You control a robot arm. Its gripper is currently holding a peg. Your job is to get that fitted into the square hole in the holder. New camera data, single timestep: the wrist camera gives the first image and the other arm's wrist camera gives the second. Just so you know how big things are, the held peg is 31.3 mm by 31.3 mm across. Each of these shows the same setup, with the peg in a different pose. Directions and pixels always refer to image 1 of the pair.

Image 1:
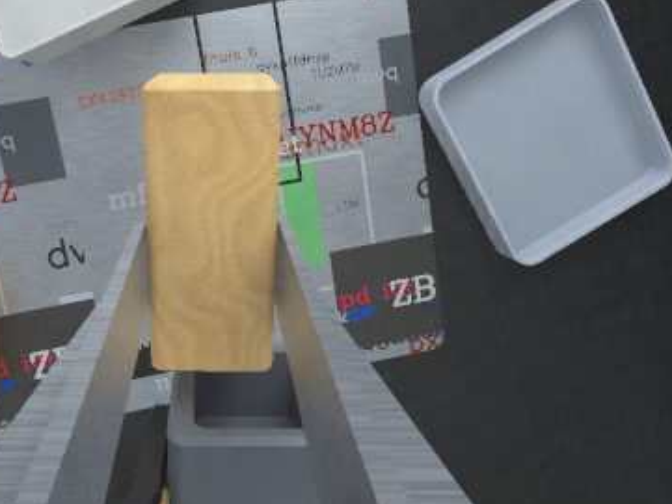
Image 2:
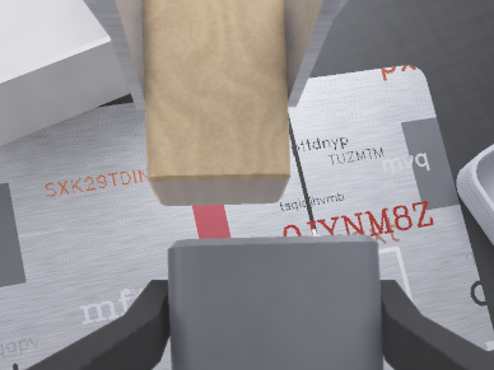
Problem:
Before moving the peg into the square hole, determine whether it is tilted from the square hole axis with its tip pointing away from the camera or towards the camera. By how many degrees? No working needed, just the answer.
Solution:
0°

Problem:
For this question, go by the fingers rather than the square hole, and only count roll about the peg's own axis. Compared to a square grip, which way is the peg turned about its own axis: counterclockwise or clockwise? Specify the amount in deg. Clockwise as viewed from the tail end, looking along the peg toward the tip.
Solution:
Clockwise, 1°
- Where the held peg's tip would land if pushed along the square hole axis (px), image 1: x=212, y=379

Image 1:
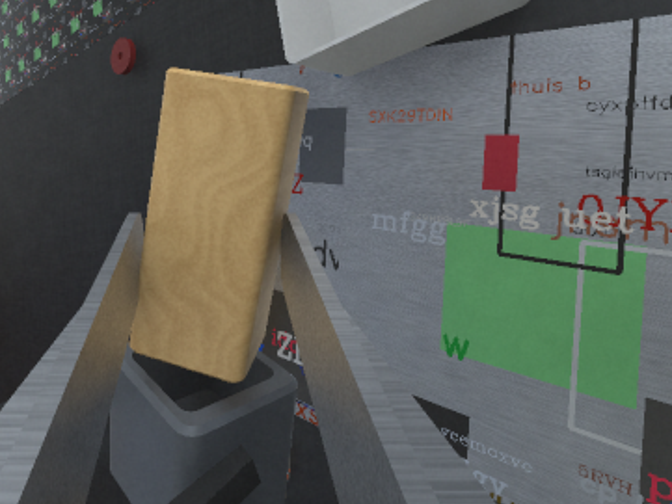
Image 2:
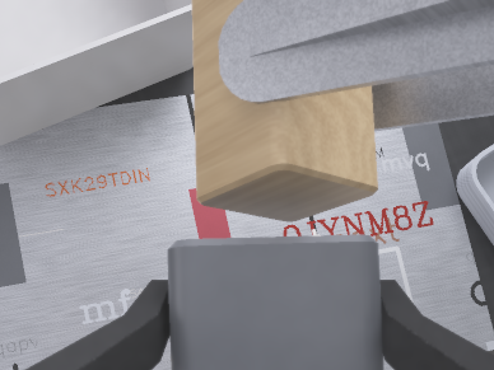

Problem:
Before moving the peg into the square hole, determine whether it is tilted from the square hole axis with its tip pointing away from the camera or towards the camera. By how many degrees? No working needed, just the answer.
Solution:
Towards, 4°

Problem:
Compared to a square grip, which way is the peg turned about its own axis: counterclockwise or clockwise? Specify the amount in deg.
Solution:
Clockwise, 17°
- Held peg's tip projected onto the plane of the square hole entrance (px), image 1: x=198, y=375
